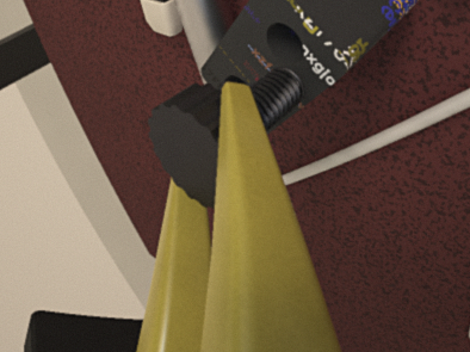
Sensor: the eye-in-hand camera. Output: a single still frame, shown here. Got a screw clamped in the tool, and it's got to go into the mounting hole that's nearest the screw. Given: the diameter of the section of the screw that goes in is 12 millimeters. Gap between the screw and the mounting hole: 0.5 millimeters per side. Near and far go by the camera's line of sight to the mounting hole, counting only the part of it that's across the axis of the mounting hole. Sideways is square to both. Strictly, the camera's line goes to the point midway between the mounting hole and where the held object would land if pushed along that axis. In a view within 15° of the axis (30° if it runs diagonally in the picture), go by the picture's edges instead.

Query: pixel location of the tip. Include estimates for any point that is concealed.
(287, 85)
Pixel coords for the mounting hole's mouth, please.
(284, 44)
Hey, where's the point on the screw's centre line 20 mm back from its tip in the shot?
(239, 123)
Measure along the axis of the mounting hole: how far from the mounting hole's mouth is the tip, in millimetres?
5 mm
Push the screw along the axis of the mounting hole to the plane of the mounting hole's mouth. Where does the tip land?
(298, 76)
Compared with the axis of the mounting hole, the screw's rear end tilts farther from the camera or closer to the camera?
closer
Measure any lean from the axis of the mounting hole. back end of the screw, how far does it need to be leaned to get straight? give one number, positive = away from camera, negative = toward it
+5.5°
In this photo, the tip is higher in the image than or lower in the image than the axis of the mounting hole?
lower
